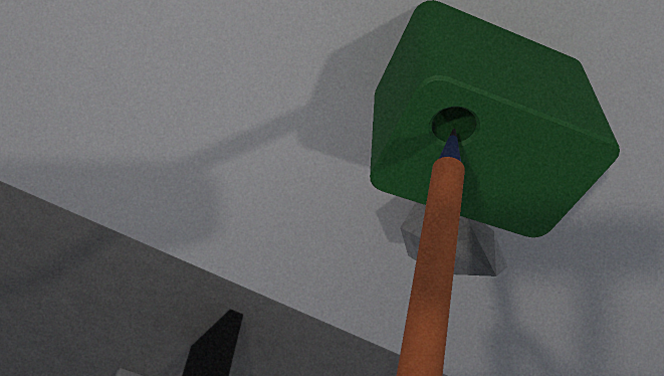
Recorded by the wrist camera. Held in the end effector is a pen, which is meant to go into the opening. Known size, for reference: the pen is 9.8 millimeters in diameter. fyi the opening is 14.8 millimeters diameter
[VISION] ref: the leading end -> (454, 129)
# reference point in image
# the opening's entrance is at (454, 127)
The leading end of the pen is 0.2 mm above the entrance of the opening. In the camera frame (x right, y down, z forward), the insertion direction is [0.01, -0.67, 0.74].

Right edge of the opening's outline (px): (476, 124)
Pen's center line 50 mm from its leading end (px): (438, 243)
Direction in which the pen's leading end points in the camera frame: [0.17, -0.66, 0.73]
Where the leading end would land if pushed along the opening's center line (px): (454, 129)
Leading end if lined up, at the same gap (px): (454, 127)

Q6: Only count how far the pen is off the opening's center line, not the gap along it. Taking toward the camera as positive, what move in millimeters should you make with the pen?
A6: 0.7 mm

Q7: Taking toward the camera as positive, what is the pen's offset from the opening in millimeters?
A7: -0.7 mm

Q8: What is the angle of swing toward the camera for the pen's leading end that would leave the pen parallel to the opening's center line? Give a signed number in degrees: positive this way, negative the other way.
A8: 2

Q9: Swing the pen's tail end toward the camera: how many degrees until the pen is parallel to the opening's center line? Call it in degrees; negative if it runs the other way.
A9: -2
